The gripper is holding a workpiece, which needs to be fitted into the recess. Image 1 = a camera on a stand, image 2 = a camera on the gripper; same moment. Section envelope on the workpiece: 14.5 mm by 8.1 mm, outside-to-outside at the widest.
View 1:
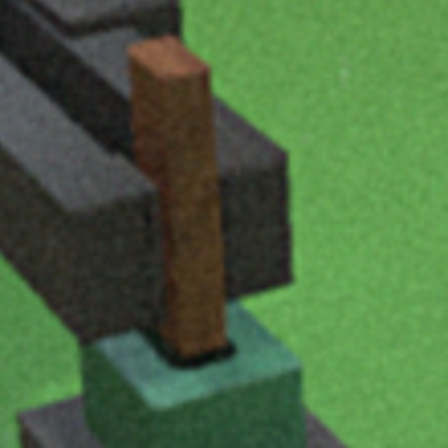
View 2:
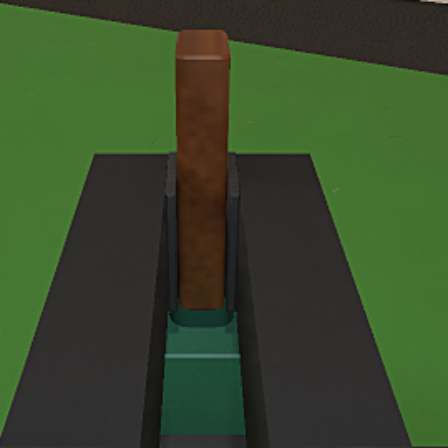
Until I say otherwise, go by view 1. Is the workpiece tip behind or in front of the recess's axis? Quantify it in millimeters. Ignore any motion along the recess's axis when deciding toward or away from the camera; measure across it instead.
0 mm
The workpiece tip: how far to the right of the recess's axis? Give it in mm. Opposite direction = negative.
0
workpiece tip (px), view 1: (187, 332)
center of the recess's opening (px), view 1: (186, 340)
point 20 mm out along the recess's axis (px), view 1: (179, 227)
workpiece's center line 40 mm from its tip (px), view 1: (171, 100)
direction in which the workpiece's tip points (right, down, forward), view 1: [0.04, 0.90, 0.44]
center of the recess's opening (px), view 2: (201, 294)
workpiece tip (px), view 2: (201, 286)
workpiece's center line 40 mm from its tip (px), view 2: (202, 86)
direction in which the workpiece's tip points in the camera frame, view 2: [0.00, 0.87, 0.49]
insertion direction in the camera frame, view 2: [0.00, 0.87, 0.49]
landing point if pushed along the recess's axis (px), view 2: (201, 293)
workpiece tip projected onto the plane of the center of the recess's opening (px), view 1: (187, 341)
